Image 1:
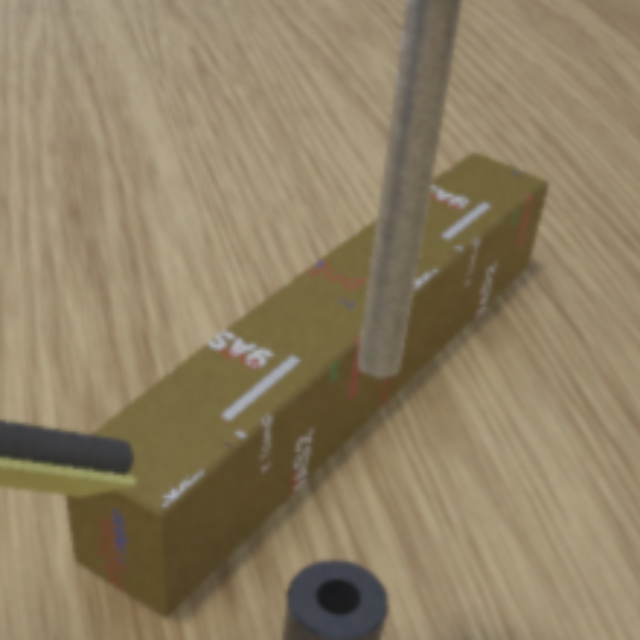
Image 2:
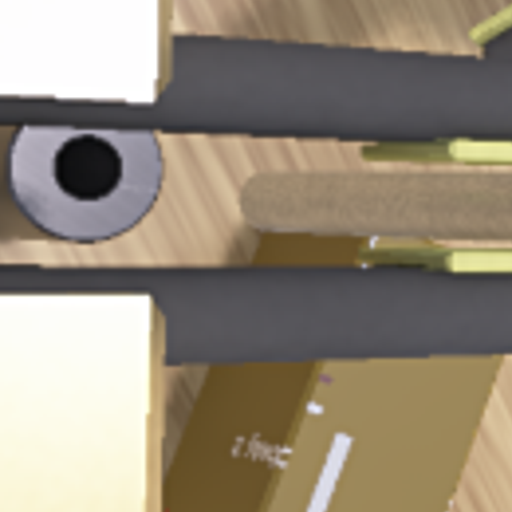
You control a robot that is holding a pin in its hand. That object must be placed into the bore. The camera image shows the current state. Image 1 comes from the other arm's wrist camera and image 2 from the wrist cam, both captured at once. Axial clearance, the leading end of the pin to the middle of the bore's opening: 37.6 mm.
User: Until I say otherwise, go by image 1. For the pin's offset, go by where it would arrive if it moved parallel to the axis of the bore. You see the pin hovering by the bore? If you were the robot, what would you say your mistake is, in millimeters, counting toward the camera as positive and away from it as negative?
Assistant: -3 mm

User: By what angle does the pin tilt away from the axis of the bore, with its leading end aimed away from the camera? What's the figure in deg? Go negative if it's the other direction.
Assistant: 0
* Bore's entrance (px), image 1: (338, 596)
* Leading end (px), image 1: (378, 363)
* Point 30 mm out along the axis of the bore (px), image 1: (366, 430)
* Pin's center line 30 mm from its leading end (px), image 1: (417, 112)
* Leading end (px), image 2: (268, 200)
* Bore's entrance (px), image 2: (88, 167)
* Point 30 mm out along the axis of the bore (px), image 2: (226, 167)
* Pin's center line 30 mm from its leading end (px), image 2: (465, 205)
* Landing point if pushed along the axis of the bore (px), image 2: (88, 196)
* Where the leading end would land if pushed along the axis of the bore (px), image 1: (342, 582)

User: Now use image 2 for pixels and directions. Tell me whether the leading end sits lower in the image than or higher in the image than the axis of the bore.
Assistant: Lower

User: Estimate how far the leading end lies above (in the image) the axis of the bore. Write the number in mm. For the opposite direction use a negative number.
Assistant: -3

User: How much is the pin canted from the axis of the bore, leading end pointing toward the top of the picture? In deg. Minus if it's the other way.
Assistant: 0
